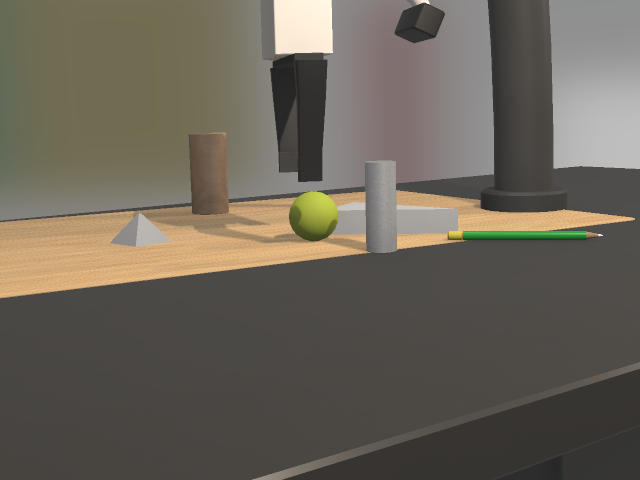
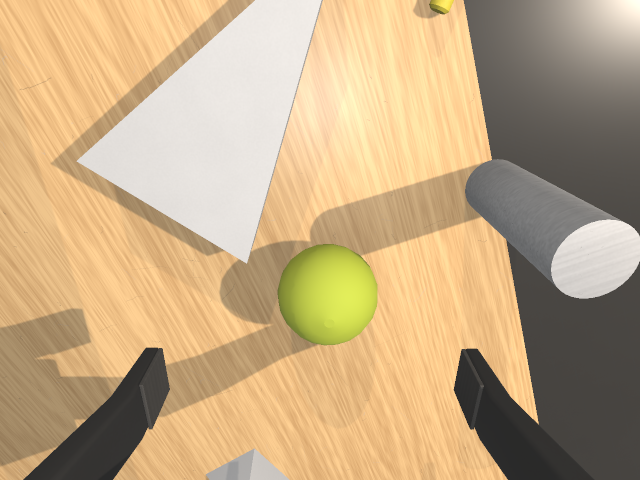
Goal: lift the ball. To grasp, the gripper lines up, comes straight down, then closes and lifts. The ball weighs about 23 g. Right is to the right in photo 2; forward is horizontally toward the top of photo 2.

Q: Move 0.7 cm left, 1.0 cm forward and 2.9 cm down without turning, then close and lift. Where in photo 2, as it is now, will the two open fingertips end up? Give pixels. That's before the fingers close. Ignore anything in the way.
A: (169, 300) and (419, 301)

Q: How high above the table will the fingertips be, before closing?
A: 2.5 cm

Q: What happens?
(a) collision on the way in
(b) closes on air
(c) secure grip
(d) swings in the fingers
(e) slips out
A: c

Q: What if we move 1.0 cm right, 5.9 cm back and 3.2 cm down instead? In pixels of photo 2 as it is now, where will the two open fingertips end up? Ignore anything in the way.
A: (228, 417) and (439, 417)

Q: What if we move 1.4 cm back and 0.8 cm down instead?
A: (179, 381) and (445, 382)
